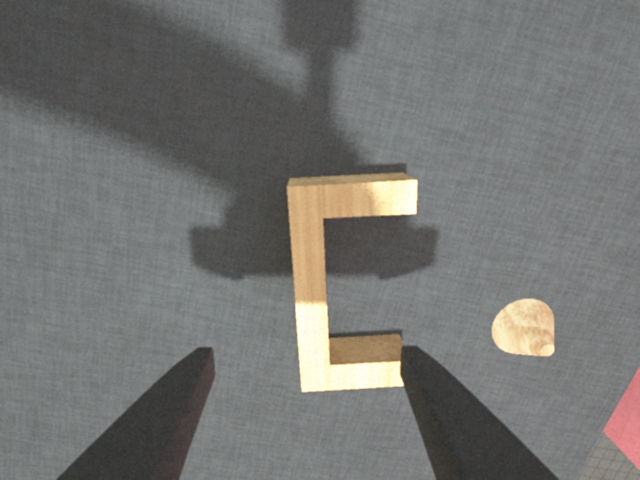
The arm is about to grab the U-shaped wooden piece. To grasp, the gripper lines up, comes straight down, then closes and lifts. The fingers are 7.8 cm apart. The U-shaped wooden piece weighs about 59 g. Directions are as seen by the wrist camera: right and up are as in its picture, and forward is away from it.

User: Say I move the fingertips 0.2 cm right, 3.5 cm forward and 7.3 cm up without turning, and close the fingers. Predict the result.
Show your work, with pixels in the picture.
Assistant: Open fingertips: (237, 195) and (388, 196)
Their height above the table: 1.8 cm
Way in: a finger hits the U-shaped wooden piece at (394, 187).
Answer: A finger hits the U-shaped wooden piece on the way in.

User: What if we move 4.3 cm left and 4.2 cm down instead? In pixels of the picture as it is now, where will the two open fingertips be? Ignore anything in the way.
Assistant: (112, 461) and (299, 458)

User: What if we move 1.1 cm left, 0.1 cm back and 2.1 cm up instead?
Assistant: (187, 310) and (374, 309)

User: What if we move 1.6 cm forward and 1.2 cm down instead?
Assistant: (224, 376) and (392, 374)

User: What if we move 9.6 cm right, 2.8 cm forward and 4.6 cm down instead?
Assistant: (426, 435) and (581, 433)

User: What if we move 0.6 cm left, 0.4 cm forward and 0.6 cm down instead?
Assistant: (202, 372) and (384, 370)

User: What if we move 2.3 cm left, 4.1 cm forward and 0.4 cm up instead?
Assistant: (193, 328) and (340, 327)

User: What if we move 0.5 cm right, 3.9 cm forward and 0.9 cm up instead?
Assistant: (245, 318) and (394, 317)
